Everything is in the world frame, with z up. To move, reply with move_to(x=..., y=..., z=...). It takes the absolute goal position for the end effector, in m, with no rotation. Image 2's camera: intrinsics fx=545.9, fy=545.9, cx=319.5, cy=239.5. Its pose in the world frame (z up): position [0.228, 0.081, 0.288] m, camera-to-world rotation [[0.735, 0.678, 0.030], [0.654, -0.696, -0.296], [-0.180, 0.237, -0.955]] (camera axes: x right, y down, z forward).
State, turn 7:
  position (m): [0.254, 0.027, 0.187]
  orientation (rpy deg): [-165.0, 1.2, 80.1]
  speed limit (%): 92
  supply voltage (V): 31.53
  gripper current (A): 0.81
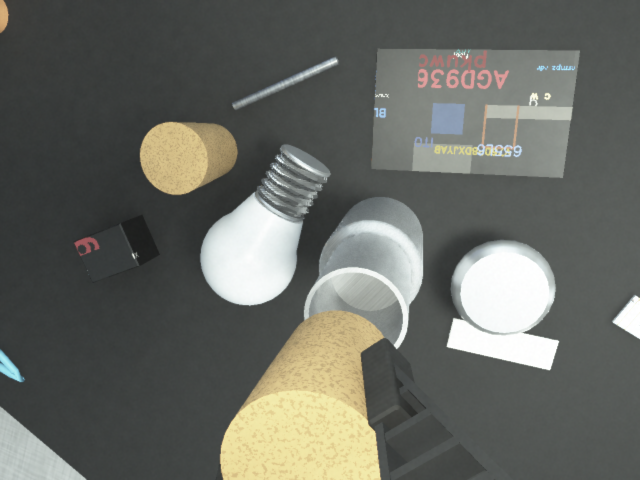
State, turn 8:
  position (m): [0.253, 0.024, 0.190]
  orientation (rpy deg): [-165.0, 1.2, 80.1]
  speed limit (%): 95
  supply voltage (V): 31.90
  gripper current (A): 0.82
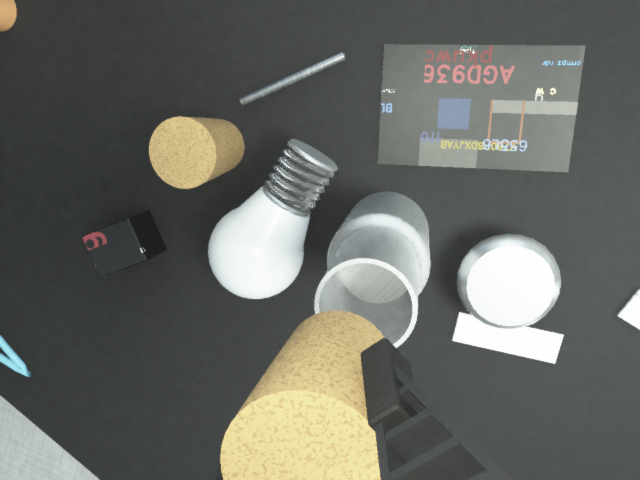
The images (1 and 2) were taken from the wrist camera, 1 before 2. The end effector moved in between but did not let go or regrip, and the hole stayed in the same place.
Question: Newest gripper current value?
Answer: 0.82 A
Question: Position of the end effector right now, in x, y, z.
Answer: [0.253, 0.024, 0.190]
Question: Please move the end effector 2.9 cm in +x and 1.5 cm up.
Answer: move_to(x=0.282, y=0.024, z=0.205)
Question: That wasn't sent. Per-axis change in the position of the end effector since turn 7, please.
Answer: [-0.001, -0.003, 0.003]
